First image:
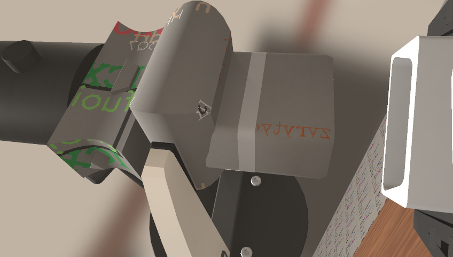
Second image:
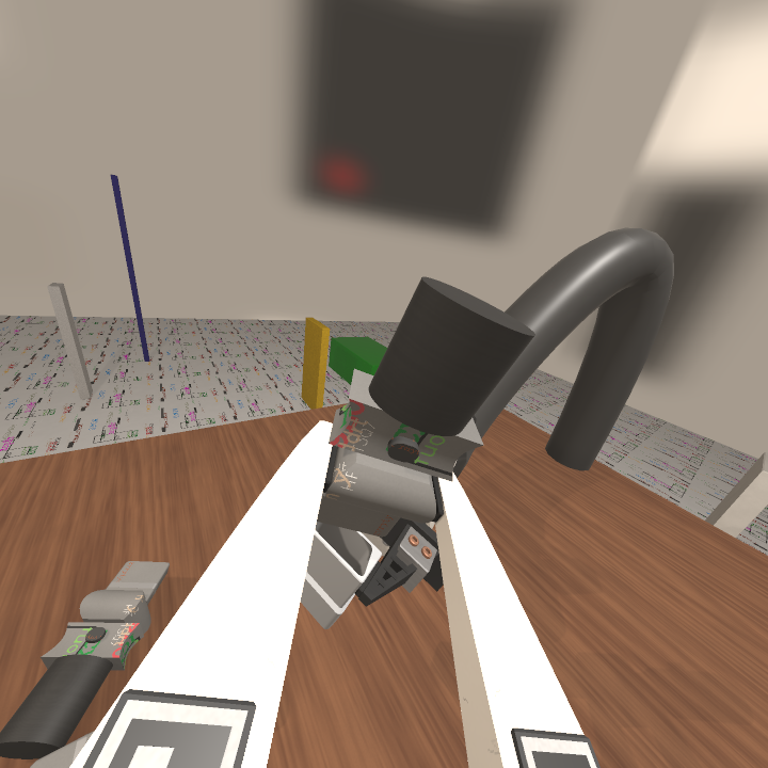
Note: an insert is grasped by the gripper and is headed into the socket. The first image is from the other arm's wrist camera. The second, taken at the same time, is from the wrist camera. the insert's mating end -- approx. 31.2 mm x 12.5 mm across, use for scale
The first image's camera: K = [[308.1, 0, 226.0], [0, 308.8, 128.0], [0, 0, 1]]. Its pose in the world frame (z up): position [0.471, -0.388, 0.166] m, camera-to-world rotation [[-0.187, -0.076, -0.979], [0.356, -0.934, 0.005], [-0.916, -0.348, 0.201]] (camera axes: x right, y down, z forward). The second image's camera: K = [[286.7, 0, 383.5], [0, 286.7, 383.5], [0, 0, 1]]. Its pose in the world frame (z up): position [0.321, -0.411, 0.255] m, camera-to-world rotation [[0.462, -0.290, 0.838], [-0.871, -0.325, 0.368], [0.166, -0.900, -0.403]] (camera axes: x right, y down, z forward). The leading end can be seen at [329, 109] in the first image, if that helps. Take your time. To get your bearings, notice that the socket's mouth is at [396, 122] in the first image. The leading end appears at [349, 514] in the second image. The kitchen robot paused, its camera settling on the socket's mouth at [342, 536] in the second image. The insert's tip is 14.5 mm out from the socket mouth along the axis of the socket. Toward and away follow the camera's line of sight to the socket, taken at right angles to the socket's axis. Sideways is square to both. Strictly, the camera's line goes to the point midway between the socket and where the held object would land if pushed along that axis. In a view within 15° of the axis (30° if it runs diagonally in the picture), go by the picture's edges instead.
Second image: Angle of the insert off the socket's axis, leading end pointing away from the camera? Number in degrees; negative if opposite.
0

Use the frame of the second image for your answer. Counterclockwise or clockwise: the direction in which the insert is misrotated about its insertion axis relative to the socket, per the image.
counterclockwise
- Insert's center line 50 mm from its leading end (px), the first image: [132, 96]
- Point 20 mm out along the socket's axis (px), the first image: [304, 116]
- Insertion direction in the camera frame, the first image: [0.98, 0.08, -0.19]
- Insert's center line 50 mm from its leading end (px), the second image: [404, 427]
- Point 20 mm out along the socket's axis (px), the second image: [359, 510]
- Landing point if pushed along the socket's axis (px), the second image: [338, 533]
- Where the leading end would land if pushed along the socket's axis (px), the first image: [396, 113]

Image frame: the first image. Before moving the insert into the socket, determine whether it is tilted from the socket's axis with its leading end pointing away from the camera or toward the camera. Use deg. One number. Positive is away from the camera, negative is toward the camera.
0

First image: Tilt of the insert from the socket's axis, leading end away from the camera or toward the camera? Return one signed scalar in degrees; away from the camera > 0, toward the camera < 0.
0
